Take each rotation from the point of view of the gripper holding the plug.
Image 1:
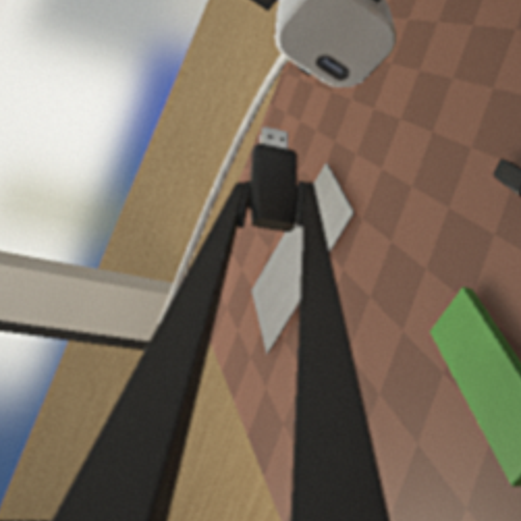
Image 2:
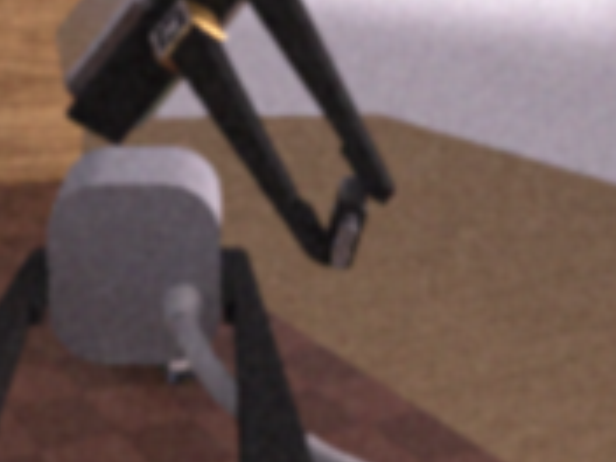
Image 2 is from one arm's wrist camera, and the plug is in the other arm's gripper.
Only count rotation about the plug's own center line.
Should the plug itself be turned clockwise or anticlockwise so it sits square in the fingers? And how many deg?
Anticlockwise, 24°
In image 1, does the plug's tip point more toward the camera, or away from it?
Away
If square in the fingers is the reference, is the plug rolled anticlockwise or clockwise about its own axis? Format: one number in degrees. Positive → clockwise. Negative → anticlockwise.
24
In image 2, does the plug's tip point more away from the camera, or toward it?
Toward
